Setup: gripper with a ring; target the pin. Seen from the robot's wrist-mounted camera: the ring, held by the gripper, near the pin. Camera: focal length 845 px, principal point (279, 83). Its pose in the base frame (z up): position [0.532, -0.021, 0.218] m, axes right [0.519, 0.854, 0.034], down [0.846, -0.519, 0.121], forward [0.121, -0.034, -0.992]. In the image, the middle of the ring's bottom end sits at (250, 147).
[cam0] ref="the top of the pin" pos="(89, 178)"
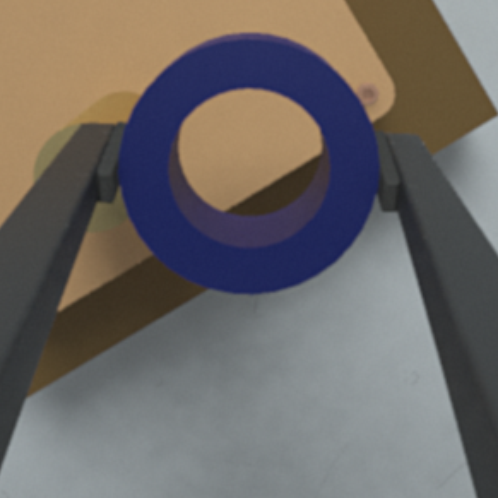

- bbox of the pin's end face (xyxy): [33, 123, 145, 232]
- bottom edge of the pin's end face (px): (91, 232)
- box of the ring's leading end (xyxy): [135, 32, 364, 258]
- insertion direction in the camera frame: [-0.03, -0.12, 0.99]
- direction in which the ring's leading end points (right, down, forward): [-0.03, -0.12, 0.99]
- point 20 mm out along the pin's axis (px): (60, 214)
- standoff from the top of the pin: 8 mm
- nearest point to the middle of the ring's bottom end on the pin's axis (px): (79, 191)
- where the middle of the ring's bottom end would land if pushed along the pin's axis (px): (250, 137)
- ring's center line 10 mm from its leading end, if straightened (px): (250, 162)

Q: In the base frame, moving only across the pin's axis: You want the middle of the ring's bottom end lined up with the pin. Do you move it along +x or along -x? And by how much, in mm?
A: 7 mm -x

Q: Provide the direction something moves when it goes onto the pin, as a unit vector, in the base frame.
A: [0.00, 0.00, -1.00]

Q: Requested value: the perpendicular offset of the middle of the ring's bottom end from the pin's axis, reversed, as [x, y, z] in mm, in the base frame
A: [-7.4, -24.1, 0.0]

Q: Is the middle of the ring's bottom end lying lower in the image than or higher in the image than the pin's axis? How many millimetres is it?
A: 6 mm higher

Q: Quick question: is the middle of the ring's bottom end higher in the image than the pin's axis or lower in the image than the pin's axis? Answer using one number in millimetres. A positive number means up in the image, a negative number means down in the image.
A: +6

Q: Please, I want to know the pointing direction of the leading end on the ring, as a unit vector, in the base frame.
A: [0.00, 0.01, -1.00]
